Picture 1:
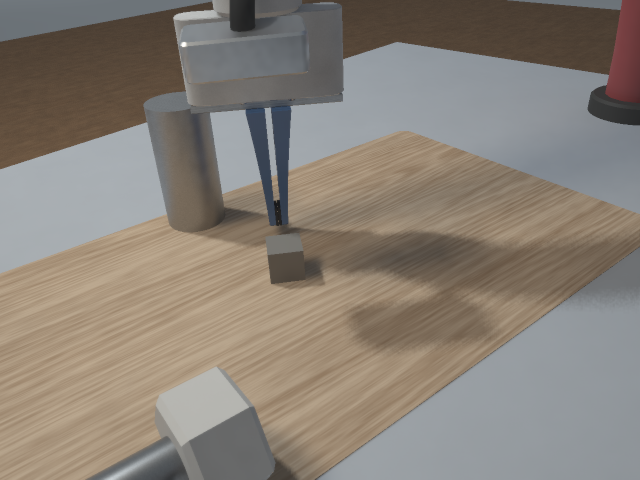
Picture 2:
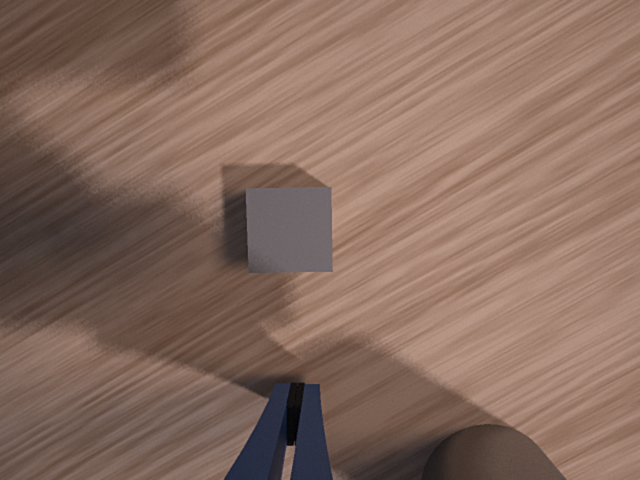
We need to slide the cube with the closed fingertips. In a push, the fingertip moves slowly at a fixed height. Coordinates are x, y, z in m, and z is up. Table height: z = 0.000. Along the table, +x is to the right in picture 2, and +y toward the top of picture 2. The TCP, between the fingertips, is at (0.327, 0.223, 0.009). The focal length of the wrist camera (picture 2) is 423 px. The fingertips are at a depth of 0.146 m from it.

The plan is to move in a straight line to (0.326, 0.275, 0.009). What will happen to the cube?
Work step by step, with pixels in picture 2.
The push goes from (297, 400) to (294, 250).
In picture 2, it goes mostly up.
The center of mass is at (293, 227).
The push's line passes through the center of mass.
Pushing up, through the center of mass, slides it with almost no turn.
Answer: It slides along with almost no turn.
